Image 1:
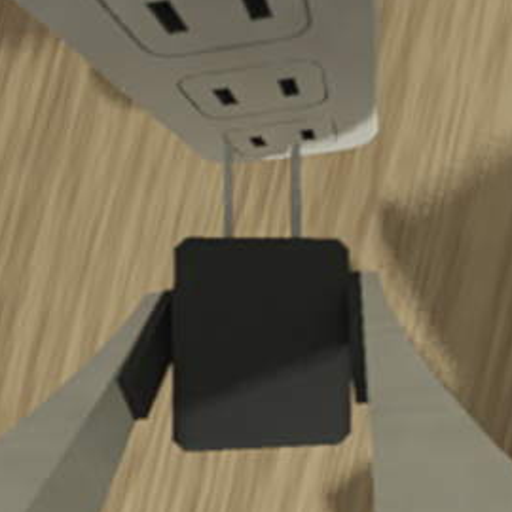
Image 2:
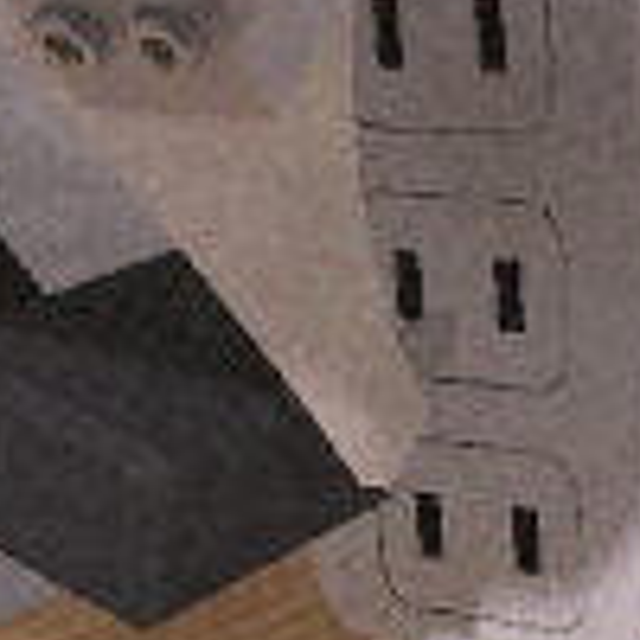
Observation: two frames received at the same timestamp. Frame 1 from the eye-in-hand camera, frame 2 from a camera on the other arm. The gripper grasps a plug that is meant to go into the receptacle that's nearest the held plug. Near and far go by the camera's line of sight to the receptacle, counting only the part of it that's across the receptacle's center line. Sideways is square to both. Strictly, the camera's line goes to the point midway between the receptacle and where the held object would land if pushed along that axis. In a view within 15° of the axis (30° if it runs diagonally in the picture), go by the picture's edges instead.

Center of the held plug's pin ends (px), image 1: (262, 147)
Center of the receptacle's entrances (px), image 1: (257, 92)
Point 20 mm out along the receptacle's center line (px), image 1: (267, 192)
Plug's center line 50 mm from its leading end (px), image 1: (262, 411)
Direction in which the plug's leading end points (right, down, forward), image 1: [-0.01, -1.00, 0.08]
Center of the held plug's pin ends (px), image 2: (403, 316)
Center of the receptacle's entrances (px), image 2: (458, 291)
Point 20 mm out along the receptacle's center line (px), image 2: (358, 345)
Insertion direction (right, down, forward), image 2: [0.50, -0.29, 0.82]
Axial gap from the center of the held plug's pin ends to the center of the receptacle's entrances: 11 mm
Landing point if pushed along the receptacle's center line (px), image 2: (458, 287)
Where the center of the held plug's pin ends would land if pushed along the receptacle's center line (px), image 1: (256, 91)
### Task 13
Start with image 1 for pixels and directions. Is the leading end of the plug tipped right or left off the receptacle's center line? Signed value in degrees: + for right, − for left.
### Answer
6
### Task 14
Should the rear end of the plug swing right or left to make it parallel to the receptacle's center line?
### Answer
Right
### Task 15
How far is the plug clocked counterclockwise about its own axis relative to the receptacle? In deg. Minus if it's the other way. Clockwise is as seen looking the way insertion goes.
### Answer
-14
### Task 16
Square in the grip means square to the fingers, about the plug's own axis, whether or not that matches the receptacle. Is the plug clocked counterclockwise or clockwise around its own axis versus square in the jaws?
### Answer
Clockwise
